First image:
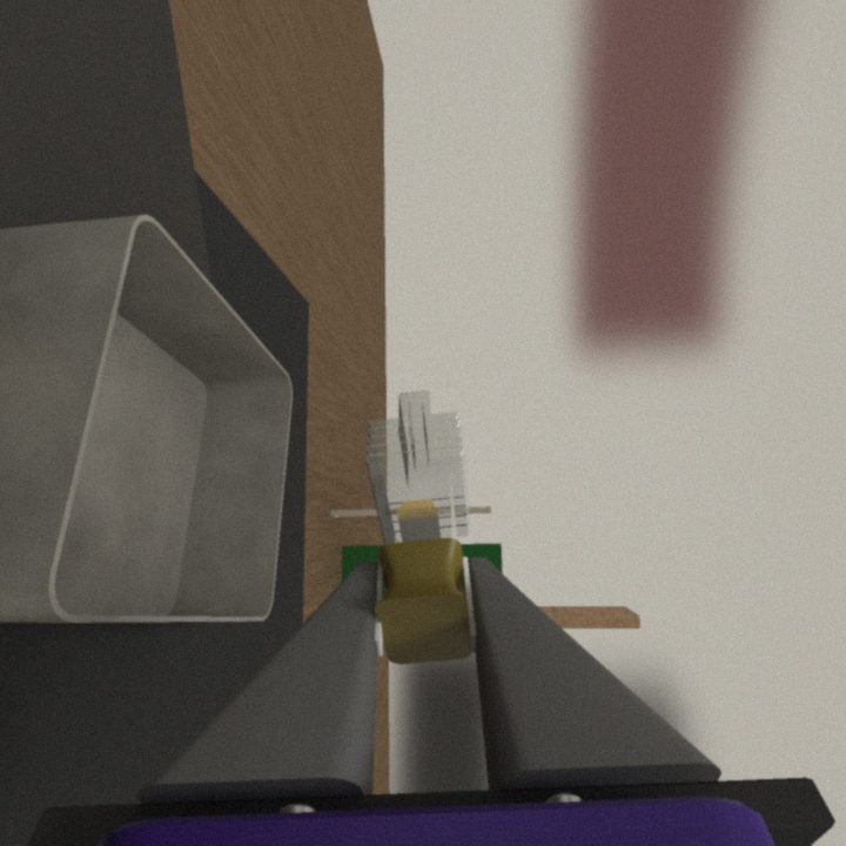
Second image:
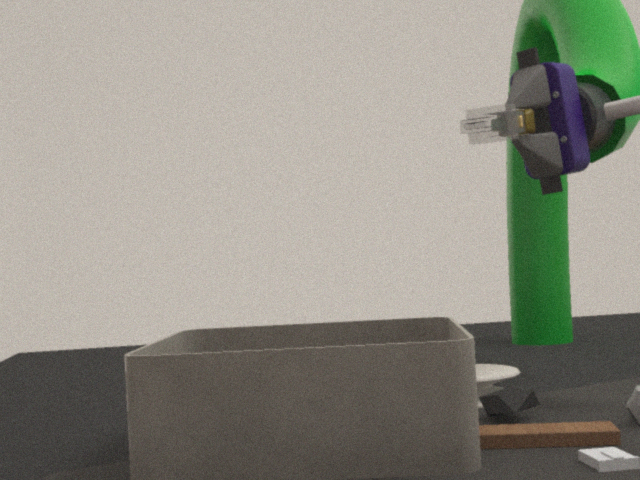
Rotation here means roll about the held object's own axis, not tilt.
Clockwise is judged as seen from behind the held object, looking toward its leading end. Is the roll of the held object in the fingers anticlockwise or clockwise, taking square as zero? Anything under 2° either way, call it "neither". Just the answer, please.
Anticlockwise
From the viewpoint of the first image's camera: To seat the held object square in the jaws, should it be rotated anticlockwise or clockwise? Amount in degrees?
Clockwise, 5°
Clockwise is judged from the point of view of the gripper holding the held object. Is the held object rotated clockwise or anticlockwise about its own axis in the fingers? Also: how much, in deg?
Anticlockwise, 5°
